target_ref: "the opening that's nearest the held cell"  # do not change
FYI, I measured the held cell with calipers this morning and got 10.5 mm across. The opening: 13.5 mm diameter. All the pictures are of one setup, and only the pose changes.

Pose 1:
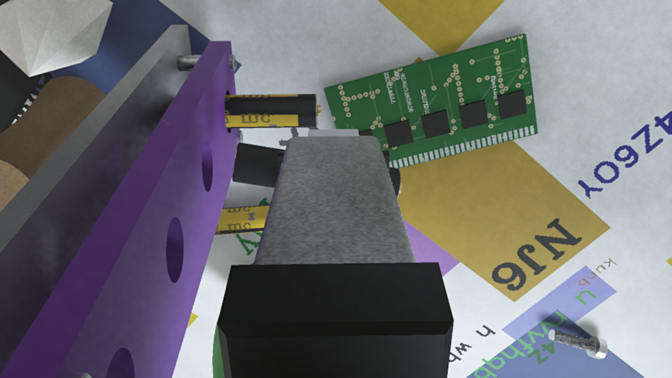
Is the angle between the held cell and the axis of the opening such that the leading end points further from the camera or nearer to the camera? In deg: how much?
Nearer, 8.1°

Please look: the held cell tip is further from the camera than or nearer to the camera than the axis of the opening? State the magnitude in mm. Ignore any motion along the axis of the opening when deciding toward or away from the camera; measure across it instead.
Further, 2.2 mm

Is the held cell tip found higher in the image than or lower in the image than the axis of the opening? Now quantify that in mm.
Higher, 1.1 mm
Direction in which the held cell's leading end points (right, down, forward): [-0.98, -0.15, -0.15]
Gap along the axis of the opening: 6.7 mm

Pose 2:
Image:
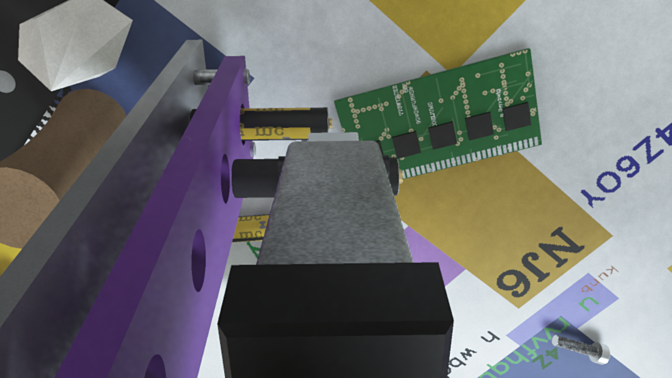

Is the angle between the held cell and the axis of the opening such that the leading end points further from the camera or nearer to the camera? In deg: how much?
0.0°

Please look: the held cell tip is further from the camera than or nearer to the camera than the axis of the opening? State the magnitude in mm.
0.0 mm

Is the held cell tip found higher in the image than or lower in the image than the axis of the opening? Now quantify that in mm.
0.0 mm
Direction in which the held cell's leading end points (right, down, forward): [-1.00, 0.01, 0.00]
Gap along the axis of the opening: 2.3 mm

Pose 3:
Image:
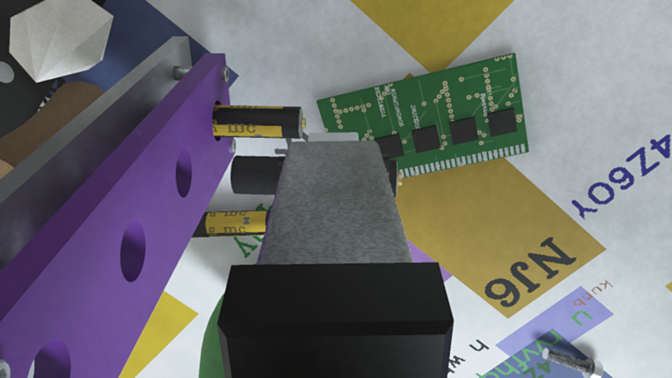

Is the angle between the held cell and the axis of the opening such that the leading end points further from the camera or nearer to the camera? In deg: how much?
Nearer, 0.3°

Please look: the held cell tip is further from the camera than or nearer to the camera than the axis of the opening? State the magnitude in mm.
Nearer, 0.2 mm

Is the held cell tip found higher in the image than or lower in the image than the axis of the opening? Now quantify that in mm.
0.0 mm
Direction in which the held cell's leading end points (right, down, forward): [-1.00, -0.03, 0.07]
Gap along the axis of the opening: 14.1 mm

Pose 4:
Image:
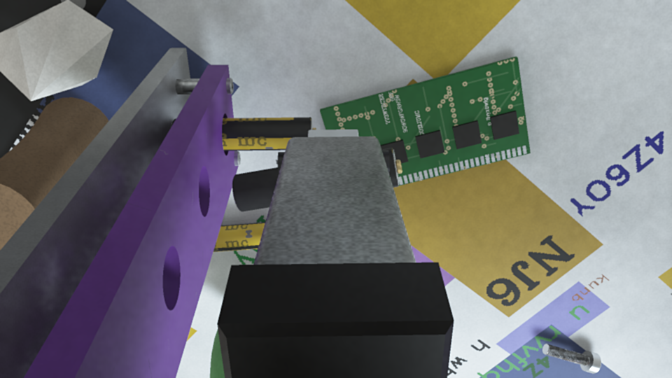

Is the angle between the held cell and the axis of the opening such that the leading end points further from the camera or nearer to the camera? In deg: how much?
Further, 8.1°

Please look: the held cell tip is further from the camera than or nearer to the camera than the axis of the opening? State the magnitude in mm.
Further, 6.0 mm

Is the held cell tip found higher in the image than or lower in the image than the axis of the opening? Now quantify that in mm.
Lower, 0.6 mm
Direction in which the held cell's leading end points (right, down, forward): [-0.98, 0.16, 0.13]
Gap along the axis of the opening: 7.9 mm

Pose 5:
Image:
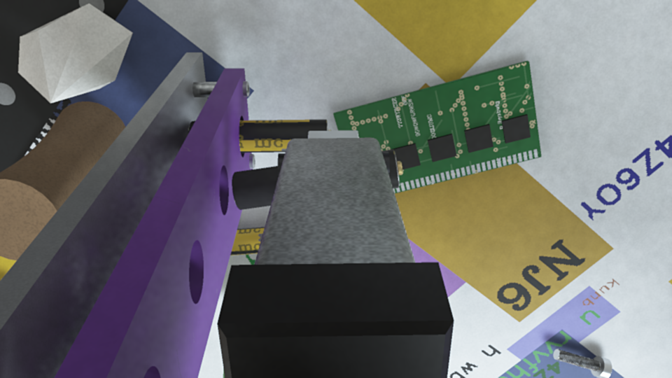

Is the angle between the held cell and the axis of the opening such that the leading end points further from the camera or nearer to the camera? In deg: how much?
Further, 4.8°

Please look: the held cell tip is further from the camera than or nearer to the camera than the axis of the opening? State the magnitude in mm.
Further, 2.7 mm

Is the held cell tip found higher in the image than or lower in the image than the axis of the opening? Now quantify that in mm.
Lower, 0.3 mm
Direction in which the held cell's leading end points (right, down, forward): [-0.99, 0.14, 0.08]
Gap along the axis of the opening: 2.9 mm

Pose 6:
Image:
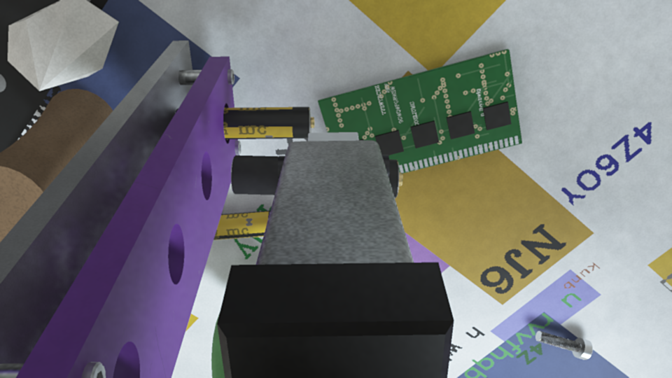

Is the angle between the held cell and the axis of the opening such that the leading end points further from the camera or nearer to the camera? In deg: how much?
Further, 0.1°

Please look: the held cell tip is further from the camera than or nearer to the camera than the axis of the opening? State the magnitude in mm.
Nearer, 4.7 mm

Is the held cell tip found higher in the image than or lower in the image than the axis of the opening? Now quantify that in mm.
Higher, 0.3 mm
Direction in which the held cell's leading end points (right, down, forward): [-1.00, -0.03, 0.00]
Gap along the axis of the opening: 8.3 mm

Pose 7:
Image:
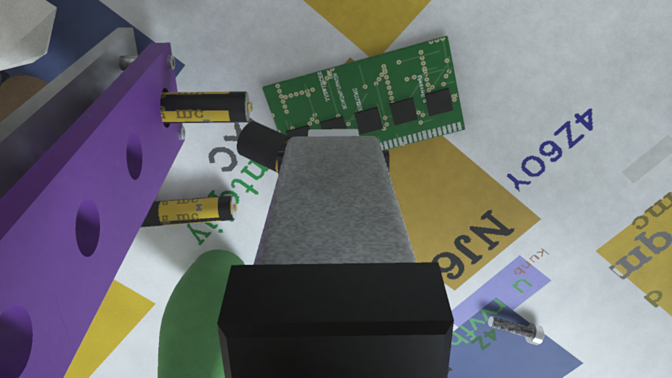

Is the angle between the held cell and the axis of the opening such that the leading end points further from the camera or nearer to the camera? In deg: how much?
Further, 23.0°

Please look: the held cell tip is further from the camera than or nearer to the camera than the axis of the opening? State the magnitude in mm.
Further, 0.6 mm

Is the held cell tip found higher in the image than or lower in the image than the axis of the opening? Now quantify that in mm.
Higher, 4.8 mm
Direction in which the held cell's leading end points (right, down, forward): [-0.86, -0.40, 0.33]
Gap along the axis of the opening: 31.9 mm

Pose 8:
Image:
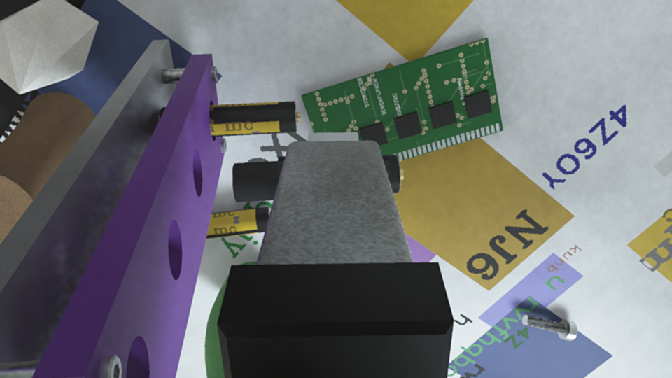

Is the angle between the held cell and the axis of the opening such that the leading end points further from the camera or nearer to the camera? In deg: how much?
0.0°

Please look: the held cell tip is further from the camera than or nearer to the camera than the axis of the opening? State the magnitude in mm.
Nearer, 6.0 mm

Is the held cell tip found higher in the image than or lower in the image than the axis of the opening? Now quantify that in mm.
Lower, 3.3 mm
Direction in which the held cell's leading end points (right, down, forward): [-1.00, 0.06, -0.05]
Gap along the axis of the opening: 10.6 mm
